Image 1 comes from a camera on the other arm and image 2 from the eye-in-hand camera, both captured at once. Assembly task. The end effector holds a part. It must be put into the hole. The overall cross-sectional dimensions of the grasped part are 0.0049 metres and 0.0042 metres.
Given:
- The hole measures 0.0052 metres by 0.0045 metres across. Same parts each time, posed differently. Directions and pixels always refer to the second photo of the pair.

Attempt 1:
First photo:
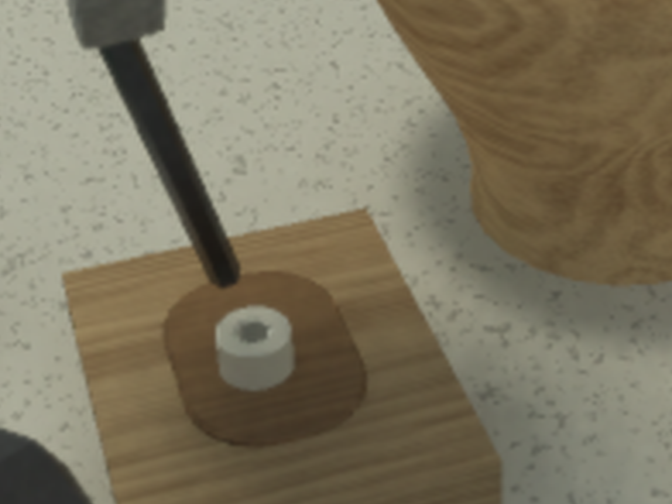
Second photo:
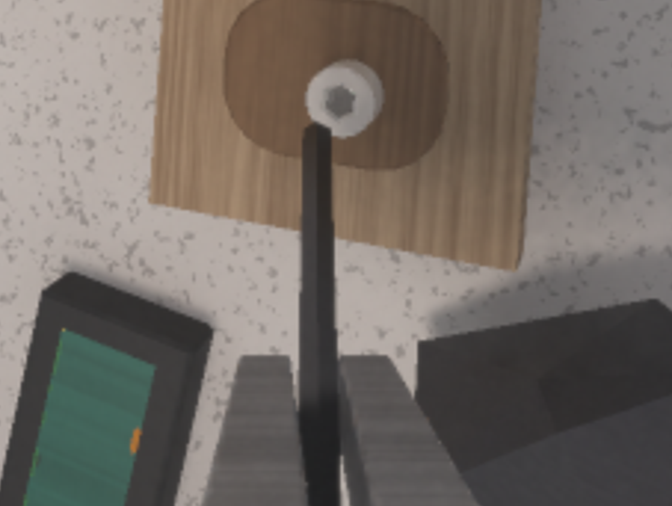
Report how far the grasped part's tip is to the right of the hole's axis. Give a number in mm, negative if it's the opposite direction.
-0.7
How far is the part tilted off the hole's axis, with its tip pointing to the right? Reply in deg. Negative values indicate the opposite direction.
-15
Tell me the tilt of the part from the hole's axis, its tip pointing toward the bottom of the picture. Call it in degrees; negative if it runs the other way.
-14
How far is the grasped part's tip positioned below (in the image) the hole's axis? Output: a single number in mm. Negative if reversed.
2.9

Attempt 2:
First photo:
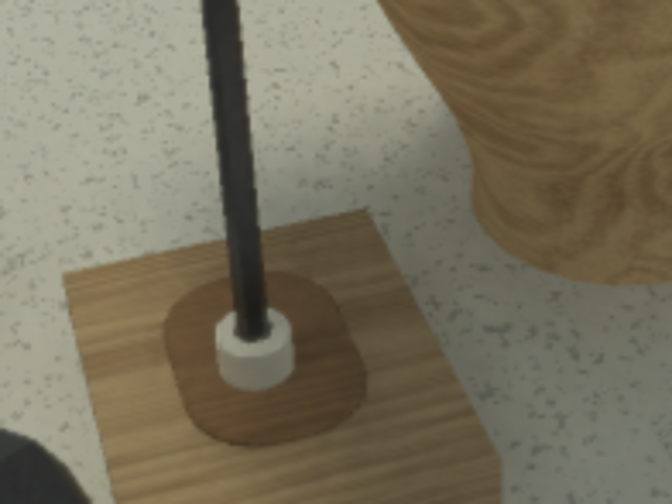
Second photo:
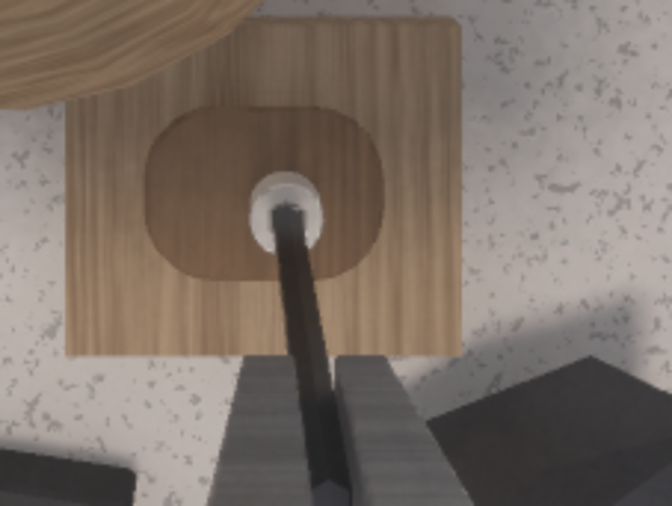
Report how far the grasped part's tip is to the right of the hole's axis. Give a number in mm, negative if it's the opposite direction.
0.0
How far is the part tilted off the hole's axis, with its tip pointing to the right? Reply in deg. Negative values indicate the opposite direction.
0
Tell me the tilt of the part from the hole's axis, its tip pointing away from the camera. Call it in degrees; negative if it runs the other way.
0
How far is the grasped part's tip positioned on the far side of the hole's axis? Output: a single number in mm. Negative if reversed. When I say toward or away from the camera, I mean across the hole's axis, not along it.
0.0
